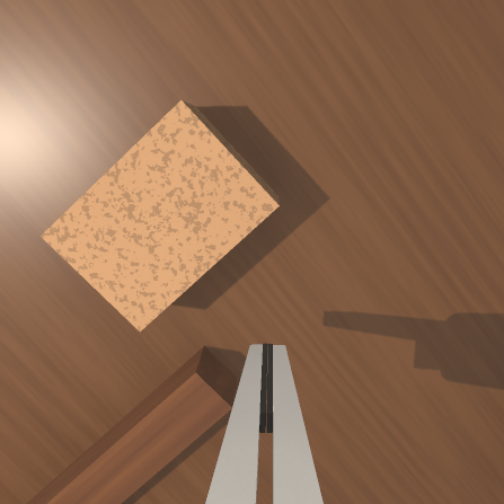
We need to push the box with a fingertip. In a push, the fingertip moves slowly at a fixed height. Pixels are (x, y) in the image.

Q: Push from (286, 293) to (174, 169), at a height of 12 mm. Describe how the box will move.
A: It slides, and turns counterclockwise by about 40° (seen from above).
